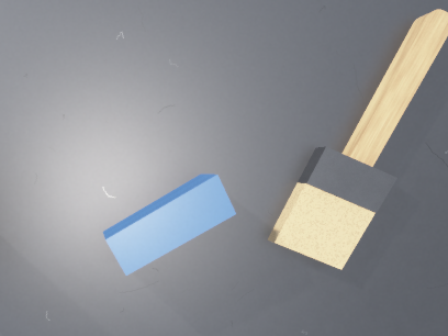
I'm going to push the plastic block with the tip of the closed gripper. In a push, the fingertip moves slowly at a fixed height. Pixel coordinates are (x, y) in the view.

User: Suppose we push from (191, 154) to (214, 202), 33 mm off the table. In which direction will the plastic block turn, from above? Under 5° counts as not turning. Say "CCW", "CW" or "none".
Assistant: CW
